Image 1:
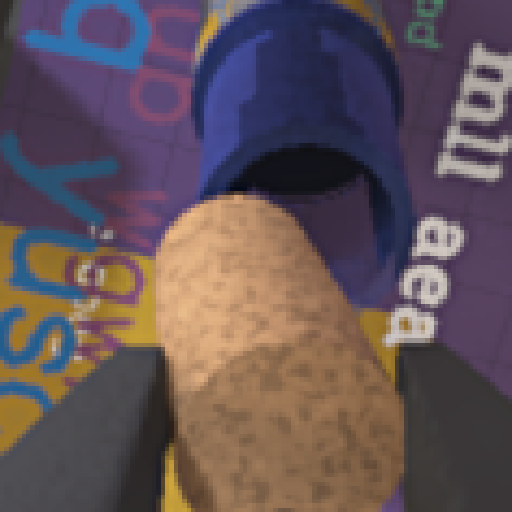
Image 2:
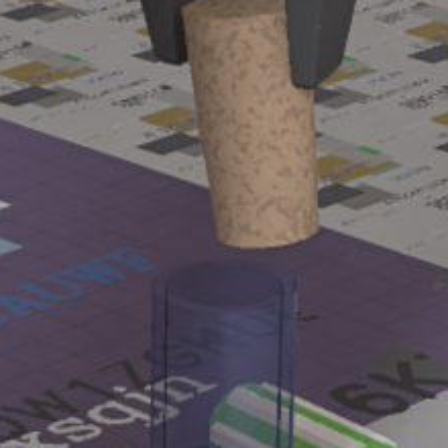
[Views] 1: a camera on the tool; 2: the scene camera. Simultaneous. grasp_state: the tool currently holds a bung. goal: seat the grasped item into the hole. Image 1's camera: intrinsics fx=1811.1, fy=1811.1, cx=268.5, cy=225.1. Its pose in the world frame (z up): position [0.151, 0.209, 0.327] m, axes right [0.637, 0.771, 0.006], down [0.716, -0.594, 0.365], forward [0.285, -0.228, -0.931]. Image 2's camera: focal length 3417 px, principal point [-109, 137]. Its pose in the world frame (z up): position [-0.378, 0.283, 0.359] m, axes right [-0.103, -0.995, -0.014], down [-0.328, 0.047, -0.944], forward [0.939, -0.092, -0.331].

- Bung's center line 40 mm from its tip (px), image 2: [246, 26]
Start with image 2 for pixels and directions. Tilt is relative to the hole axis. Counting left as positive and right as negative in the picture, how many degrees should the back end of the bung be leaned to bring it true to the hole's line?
-7.0°
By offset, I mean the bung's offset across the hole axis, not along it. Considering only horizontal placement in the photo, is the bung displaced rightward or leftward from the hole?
It's displaced rightward.
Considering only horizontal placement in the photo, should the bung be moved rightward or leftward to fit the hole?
It should be moved leftward.
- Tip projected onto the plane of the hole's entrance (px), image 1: [234, 232]
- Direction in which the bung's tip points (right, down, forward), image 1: [-0.14, -0.36, 0.92]
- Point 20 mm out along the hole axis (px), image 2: [226, 186]
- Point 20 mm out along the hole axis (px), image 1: [309, 292]
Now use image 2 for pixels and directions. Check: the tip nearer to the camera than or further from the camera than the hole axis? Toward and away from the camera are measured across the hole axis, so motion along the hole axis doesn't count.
Nearer
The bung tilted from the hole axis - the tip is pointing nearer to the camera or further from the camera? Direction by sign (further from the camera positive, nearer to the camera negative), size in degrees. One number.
-3.8
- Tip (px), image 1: [233, 270]
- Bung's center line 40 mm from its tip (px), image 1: [285, 428]
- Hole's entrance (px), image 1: [305, 229]
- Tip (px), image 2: [268, 231]
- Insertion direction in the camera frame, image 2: [0.01, 0.94, 0.33]
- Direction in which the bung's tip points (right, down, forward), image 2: [0.13, 0.96, 0.25]
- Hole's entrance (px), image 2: [224, 284]
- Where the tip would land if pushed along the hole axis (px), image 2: [266, 293]
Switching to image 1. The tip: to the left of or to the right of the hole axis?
Left
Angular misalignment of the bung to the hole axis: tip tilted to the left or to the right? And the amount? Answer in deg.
Left, 8.0°
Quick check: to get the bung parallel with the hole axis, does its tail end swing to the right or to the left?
Left
